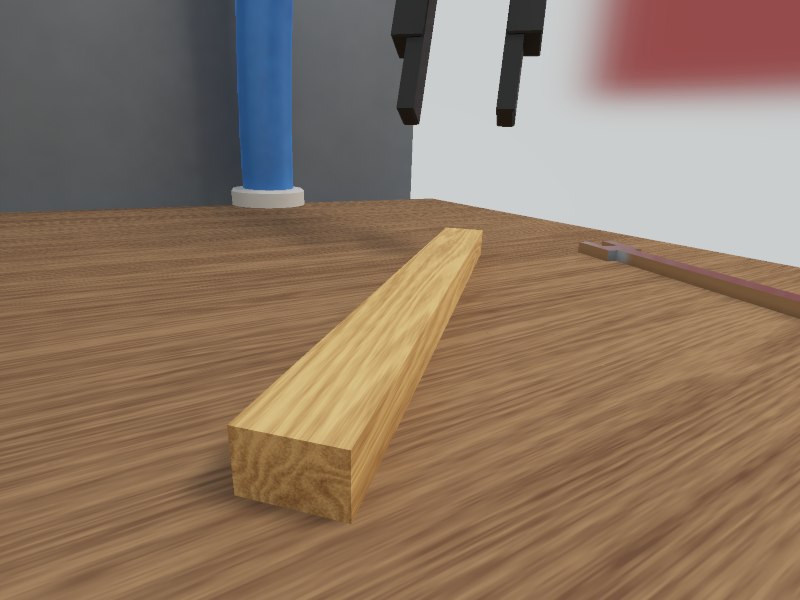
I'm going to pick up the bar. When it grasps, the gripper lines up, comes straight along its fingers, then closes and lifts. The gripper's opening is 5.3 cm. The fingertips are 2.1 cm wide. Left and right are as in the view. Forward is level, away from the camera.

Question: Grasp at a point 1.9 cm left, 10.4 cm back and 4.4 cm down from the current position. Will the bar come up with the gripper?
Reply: No
